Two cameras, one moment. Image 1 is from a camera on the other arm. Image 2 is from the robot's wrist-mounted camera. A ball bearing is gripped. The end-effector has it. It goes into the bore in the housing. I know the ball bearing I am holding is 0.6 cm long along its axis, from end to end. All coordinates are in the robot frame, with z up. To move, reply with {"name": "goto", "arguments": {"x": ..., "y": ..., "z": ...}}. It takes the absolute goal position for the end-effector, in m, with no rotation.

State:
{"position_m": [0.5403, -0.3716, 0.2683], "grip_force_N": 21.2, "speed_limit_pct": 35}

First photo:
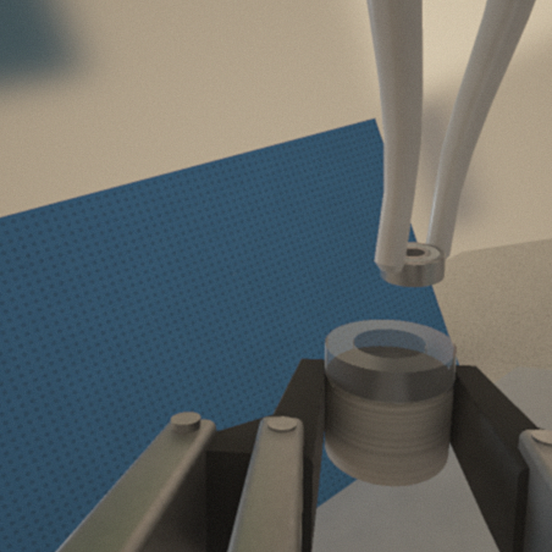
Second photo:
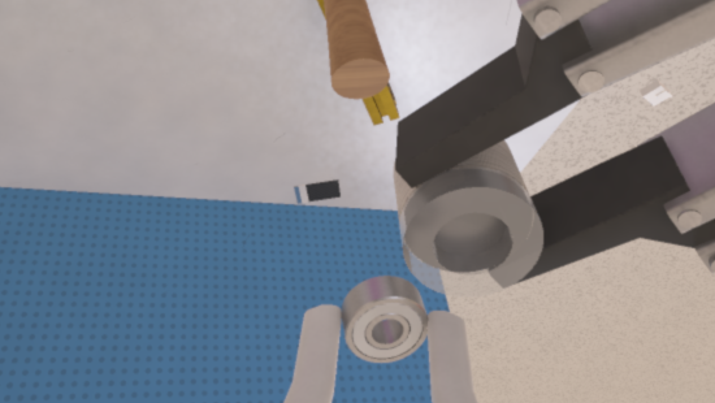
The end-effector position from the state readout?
[0.5403, -0.3716, 0.2683]
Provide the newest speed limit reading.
35%
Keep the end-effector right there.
{"name": "goto", "arguments": {"x": 0.5403, "y": -0.3716, "z": 0.2683}}
